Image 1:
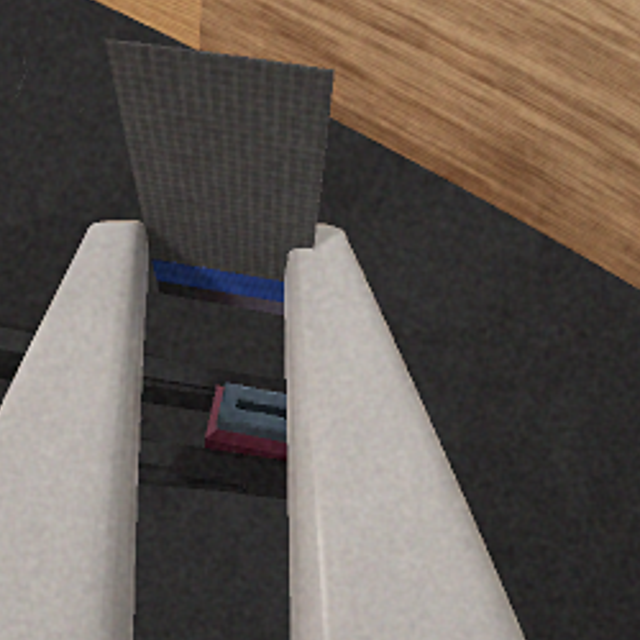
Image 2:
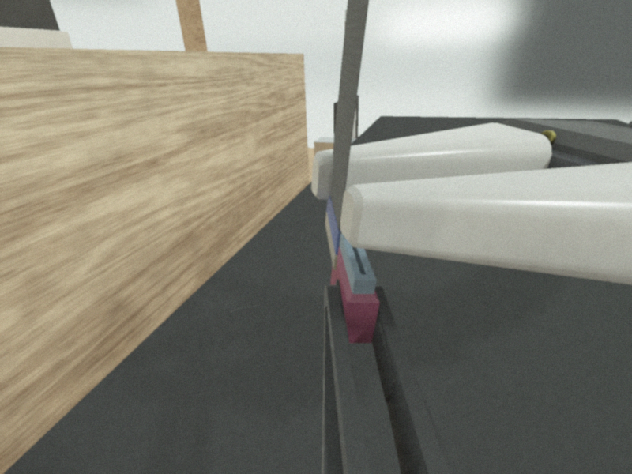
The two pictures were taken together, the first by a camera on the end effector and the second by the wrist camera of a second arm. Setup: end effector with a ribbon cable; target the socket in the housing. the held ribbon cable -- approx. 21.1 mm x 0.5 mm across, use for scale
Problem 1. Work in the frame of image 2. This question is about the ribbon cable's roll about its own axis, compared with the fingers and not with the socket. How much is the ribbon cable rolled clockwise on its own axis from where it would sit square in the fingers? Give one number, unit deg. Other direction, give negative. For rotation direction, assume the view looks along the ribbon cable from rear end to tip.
11

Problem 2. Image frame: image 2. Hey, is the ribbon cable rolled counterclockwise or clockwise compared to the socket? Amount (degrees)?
0°

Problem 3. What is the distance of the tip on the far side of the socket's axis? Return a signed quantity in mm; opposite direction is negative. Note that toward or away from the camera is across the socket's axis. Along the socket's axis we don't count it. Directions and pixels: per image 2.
-16.0

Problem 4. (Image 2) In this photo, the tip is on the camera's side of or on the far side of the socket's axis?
Camera's side

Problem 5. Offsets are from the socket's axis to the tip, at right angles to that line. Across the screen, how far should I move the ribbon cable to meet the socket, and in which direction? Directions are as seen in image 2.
7.5 mm to the right

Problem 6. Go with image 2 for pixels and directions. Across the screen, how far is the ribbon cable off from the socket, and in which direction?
7.5 mm to the left

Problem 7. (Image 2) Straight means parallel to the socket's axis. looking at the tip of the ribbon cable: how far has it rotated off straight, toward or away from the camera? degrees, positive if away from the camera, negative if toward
+3°

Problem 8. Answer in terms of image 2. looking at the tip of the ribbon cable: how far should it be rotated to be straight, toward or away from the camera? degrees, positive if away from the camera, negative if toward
-3°

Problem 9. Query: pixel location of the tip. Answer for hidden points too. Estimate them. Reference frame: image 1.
(231, 304)

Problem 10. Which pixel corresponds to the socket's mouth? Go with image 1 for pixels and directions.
(309, 417)

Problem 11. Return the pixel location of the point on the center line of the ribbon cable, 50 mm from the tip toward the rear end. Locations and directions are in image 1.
(218, 64)

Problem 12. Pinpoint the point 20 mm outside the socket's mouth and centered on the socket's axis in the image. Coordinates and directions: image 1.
(326, 369)

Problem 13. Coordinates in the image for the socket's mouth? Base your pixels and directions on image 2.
(356, 253)

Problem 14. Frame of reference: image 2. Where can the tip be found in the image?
(330, 244)

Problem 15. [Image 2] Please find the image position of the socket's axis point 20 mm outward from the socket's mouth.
(365, 191)

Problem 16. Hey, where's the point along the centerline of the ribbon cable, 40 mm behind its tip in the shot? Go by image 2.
(349, 62)

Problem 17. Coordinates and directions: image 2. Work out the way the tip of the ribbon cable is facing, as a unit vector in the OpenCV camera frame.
[-0.07, 0.85, 0.51]

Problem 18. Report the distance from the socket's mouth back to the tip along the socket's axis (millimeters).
10.9 mm

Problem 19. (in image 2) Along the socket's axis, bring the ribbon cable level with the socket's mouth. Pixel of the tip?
(326, 280)

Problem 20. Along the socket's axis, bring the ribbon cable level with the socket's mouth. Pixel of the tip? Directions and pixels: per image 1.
(229, 334)

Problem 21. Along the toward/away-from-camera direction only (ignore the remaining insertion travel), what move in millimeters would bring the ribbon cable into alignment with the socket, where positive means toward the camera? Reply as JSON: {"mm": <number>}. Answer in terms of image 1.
{"mm": 10.8}

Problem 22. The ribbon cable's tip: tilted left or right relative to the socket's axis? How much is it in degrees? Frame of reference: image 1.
Right, 3°

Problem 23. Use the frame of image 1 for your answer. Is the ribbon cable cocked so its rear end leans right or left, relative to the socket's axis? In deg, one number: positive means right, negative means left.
-3
